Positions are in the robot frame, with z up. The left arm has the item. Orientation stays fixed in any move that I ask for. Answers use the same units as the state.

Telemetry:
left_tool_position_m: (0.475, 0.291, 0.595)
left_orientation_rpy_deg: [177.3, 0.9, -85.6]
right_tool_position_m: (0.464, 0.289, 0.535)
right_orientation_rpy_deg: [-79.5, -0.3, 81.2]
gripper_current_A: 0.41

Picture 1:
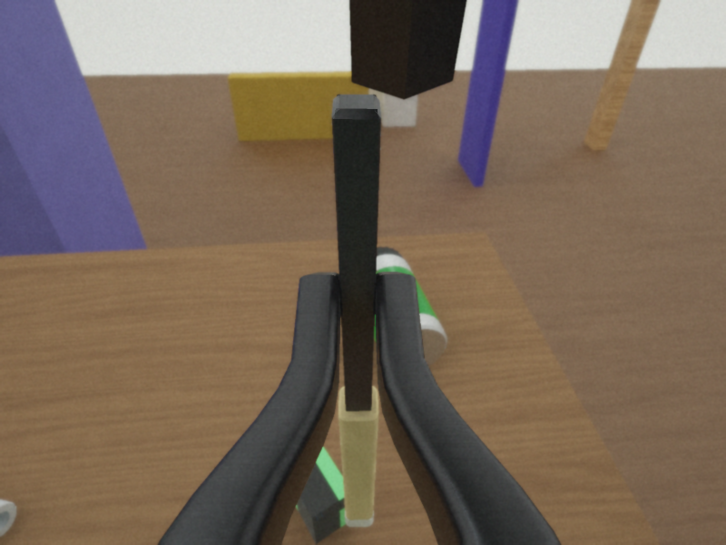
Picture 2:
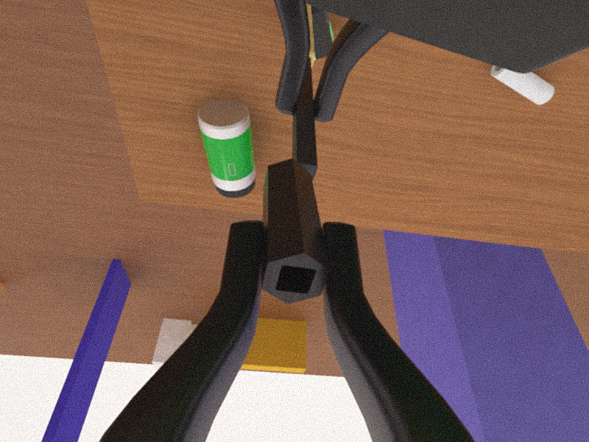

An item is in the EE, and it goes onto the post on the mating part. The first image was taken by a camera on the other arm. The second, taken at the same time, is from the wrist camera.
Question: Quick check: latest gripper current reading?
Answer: 0.41 A
